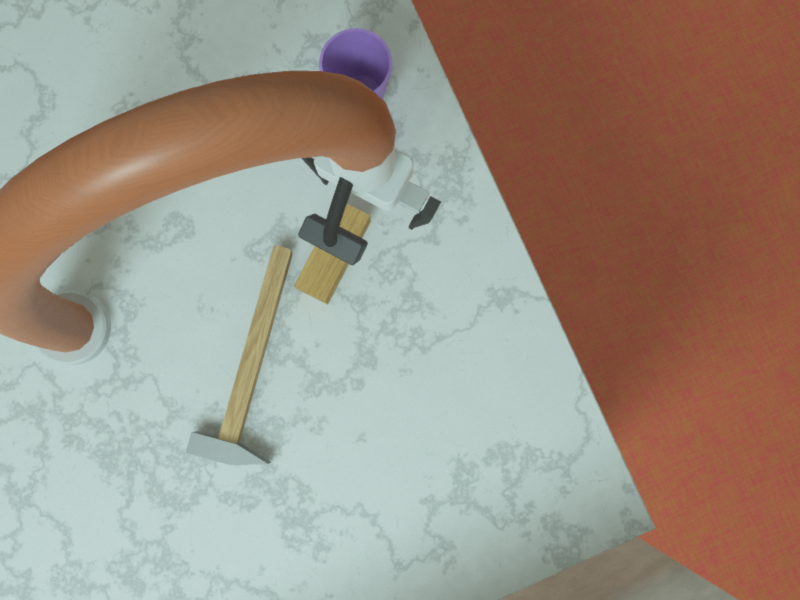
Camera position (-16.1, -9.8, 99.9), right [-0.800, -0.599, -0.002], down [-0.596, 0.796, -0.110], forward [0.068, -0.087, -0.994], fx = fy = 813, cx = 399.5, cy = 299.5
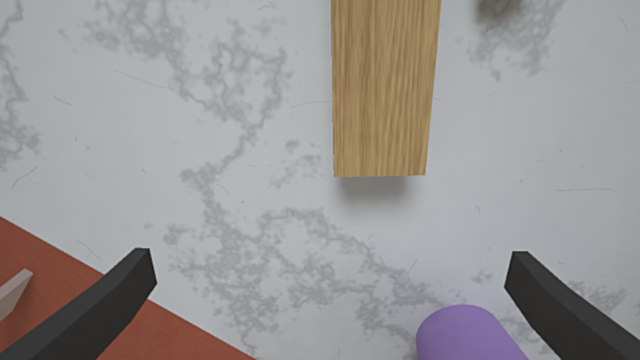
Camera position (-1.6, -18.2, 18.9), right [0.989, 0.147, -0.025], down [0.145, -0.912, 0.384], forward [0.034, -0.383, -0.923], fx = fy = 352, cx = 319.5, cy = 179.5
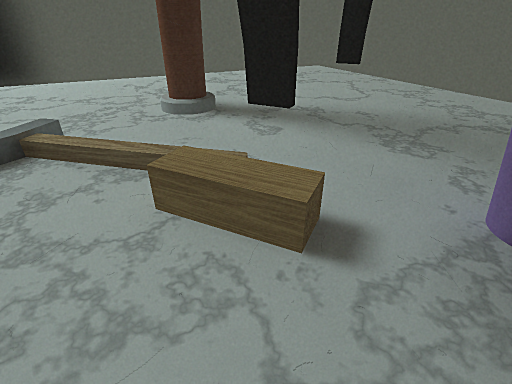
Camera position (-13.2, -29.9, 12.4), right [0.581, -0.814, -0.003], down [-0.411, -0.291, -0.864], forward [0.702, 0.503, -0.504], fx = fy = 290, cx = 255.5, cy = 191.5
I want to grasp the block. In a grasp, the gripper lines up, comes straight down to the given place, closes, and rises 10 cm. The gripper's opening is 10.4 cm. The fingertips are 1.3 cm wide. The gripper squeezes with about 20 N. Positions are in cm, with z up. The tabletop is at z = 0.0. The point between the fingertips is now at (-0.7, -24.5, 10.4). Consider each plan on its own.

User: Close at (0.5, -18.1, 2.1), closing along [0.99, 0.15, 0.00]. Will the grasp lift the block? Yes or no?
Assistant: Yes

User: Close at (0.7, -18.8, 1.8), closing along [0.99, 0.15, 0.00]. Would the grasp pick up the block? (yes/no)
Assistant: yes

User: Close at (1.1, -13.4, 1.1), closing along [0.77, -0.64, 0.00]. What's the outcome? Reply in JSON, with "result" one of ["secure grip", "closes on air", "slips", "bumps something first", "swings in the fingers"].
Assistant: {"result": "slips"}

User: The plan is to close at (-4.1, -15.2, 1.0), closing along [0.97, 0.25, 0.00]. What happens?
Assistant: A finger hits the block on the way in.

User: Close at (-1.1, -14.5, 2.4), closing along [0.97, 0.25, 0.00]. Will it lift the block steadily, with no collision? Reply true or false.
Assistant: true

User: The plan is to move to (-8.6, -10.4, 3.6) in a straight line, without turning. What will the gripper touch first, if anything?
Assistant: Nothing

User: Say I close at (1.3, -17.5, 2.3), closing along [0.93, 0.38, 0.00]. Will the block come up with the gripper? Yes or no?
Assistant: Yes

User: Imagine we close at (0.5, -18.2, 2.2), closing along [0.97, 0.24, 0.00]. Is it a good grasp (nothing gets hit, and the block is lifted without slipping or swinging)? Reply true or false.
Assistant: true

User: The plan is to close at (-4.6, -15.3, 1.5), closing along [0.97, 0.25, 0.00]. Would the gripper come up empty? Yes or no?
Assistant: Yes

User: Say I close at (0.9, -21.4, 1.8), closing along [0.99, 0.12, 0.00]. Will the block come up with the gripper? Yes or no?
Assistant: Yes
